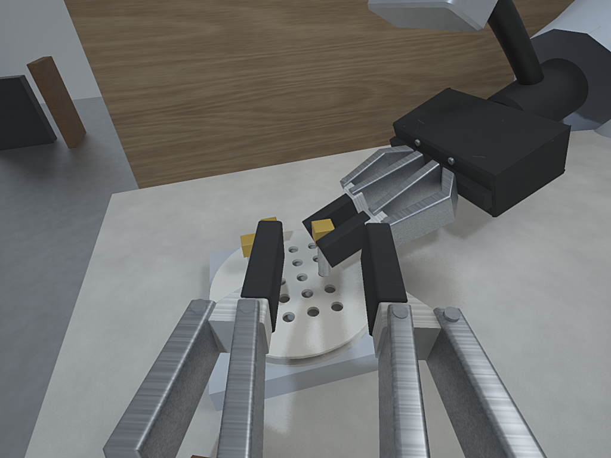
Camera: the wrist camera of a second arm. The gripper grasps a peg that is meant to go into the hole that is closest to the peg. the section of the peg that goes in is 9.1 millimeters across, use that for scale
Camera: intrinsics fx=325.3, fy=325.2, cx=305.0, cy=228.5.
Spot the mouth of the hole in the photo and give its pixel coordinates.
(329, 288)
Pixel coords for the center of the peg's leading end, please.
(324, 273)
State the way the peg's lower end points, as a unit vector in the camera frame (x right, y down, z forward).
[0.05, 0.81, 0.58]
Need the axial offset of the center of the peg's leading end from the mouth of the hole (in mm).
18.5 mm
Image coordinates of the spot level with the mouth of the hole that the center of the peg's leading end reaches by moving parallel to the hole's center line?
(324, 290)
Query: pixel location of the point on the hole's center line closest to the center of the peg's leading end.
(329, 271)
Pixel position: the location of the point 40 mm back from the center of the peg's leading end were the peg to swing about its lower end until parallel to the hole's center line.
(323, 231)
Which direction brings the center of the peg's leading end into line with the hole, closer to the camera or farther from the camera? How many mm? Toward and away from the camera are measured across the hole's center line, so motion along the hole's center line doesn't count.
Farther, 1.7 mm
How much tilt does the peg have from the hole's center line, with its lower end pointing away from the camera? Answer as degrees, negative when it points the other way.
-1
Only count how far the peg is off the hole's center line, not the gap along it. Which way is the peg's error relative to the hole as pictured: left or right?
Left
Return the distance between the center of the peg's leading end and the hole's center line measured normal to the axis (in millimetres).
4.5 mm
